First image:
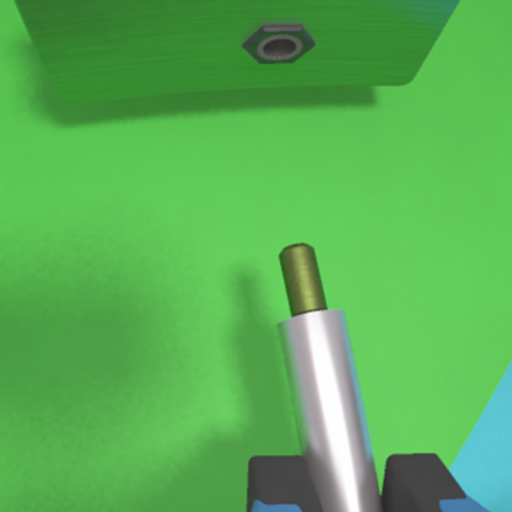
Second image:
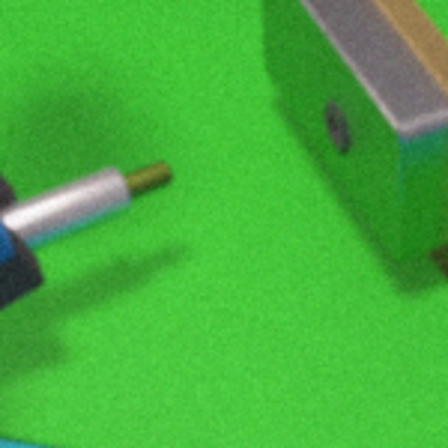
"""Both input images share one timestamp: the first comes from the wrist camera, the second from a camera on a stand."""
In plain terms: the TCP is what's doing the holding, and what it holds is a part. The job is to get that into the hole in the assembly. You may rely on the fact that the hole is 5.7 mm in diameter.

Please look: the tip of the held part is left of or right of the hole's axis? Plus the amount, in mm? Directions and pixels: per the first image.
Left, 2.1 mm

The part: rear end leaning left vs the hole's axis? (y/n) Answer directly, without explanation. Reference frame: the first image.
No

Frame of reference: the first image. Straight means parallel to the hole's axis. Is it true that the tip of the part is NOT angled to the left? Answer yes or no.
no

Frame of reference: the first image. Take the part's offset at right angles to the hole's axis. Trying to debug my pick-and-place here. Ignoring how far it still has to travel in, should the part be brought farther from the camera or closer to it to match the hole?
Farther

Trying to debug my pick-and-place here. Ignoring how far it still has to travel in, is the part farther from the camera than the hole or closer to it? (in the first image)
Closer

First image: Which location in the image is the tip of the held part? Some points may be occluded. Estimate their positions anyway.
[295, 247]

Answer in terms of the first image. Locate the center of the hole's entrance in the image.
[279, 47]

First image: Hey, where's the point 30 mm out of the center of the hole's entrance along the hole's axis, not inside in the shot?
[304, 210]

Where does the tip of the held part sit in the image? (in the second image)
[168, 171]

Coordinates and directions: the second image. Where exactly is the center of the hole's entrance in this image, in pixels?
[334, 128]

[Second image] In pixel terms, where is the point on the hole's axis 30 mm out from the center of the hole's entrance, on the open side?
[200, 172]

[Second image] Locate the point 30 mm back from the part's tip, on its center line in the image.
[32, 225]

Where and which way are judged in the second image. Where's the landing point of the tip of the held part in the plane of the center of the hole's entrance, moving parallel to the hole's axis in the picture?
[329, 118]

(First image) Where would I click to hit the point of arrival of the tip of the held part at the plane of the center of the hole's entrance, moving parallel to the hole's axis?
[266, 45]
